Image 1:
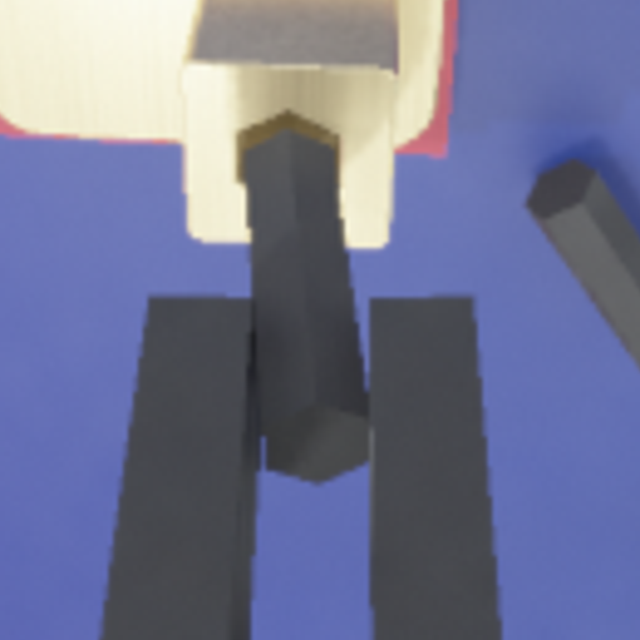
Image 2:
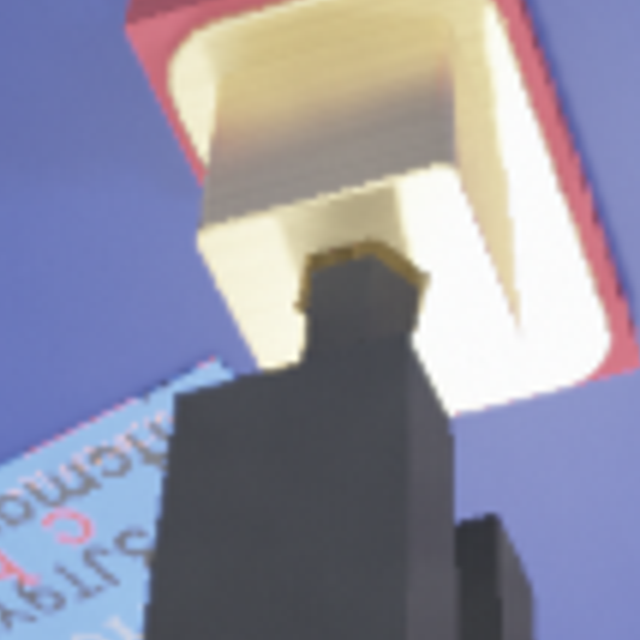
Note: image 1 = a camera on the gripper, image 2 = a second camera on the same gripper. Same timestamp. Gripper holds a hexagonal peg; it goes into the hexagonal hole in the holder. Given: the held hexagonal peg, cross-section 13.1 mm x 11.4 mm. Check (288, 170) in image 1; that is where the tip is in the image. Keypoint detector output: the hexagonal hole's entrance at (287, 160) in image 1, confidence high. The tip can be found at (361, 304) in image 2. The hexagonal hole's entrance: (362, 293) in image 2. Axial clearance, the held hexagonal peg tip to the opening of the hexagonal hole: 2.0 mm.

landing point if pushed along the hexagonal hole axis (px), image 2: (361, 292)
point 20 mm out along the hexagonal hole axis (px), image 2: (360, 427)
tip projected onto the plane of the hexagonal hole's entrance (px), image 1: (289, 159)
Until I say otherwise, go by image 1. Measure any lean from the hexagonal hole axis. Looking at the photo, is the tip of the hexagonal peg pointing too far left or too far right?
It's pointing too far left.
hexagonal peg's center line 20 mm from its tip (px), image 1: (299, 278)
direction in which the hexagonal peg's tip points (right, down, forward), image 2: [0.02, -0.47, 0.88]
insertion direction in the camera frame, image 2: [-0.02, -0.58, 0.82]
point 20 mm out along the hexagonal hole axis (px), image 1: (276, 266)
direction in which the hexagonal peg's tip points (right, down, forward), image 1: [-0.11, -0.56, 0.82]
